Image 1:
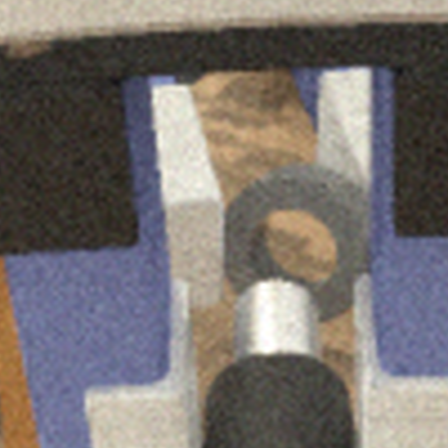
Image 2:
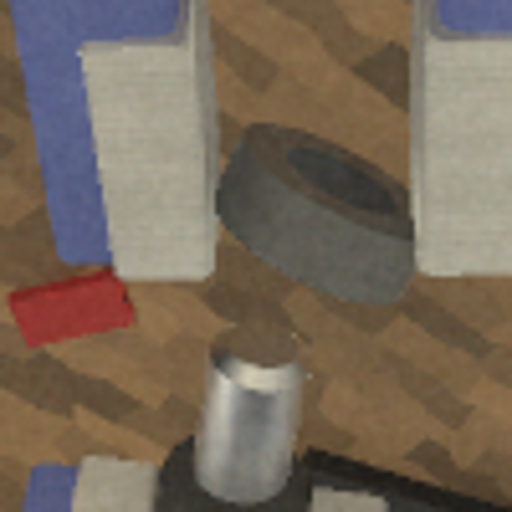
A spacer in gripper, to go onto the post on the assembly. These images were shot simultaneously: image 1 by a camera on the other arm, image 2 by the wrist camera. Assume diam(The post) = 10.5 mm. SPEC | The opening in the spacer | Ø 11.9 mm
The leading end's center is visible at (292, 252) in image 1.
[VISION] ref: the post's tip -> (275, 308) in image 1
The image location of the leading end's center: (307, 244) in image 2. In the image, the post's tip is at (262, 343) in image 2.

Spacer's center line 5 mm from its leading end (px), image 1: (303, 242)
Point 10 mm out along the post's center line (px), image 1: (273, 265)
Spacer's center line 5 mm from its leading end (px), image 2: (330, 200)
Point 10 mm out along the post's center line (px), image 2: (276, 267)
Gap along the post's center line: 13.2 mm
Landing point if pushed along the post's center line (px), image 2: (287, 346)
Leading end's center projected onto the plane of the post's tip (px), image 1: (295, 309)
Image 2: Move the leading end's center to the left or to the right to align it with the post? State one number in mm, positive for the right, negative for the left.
-2.5
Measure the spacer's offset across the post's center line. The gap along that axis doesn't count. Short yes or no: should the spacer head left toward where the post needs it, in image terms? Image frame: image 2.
Yes
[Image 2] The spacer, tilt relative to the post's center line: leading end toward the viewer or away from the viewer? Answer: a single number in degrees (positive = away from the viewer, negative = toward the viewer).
-17
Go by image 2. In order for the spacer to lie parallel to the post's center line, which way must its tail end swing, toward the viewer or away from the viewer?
Toward
